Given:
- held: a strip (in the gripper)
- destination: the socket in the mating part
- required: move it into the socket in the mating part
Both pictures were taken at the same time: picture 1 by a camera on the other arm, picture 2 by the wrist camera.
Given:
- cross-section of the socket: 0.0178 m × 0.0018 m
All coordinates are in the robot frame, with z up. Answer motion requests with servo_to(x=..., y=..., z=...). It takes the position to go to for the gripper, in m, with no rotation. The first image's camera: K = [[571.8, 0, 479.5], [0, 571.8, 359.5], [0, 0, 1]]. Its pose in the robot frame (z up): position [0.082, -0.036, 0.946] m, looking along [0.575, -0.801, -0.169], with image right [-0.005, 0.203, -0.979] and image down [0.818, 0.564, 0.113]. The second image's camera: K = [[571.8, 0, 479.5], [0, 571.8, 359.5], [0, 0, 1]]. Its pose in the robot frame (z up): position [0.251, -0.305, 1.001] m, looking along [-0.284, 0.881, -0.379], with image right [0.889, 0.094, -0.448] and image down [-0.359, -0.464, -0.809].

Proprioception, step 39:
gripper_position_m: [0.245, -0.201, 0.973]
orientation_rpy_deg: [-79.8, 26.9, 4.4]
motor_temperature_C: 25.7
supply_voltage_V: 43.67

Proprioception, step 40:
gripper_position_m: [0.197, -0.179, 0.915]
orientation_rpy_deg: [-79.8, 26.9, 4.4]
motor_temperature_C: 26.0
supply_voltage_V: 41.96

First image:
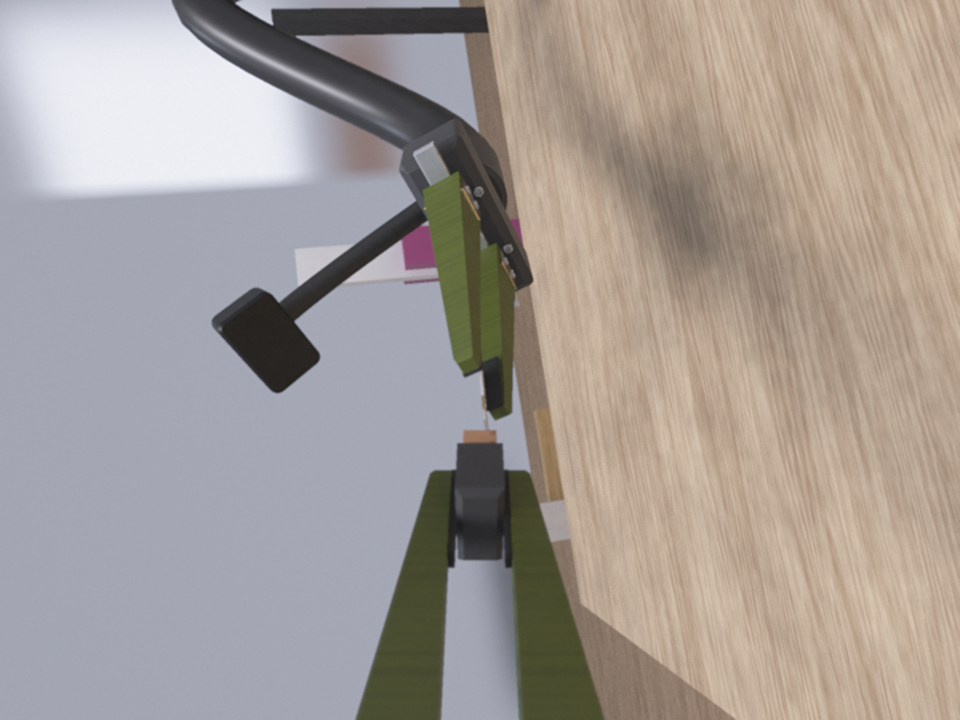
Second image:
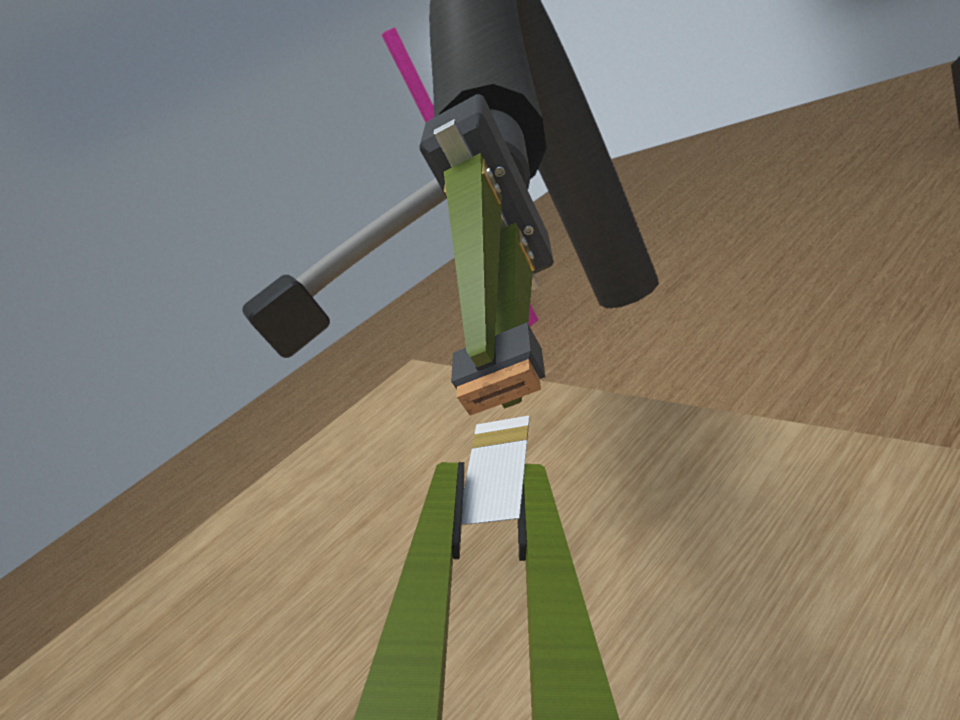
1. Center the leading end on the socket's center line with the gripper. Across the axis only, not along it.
servo_to(x=0.197, y=-0.179, z=0.917)

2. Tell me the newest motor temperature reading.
26.0 C

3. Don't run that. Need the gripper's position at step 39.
[0.245, -0.201, 0.973]
